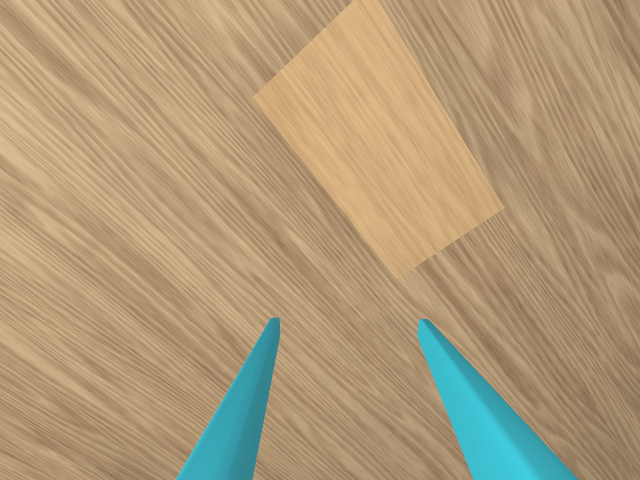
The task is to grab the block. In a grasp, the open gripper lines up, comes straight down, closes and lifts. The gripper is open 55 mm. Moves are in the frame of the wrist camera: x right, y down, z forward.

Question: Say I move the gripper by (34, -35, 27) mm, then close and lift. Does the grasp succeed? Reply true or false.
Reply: false
